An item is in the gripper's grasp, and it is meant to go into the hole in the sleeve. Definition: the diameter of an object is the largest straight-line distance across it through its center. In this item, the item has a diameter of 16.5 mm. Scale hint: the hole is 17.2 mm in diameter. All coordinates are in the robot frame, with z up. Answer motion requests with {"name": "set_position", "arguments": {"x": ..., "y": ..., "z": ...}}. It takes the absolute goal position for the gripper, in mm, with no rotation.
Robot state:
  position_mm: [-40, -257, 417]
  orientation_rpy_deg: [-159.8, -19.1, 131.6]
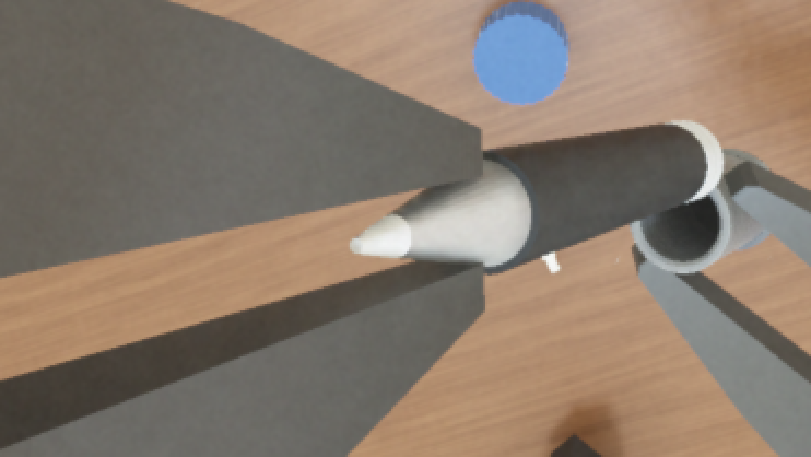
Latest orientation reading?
[-159.8, -19.1, 131.6]
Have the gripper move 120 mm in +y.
{"name": "set_position", "arguments": {"x": -40, "y": -137, "z": 417}}
